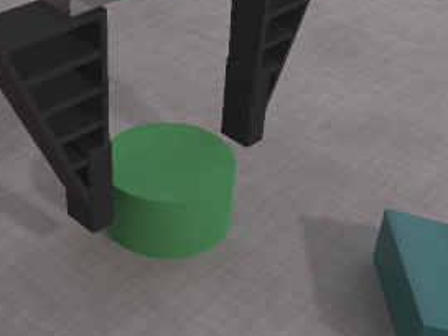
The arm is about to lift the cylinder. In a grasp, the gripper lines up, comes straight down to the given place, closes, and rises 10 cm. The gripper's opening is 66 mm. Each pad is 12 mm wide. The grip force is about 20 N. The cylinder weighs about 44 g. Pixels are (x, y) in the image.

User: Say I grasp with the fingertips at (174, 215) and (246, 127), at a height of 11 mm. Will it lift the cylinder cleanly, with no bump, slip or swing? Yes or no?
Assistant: No
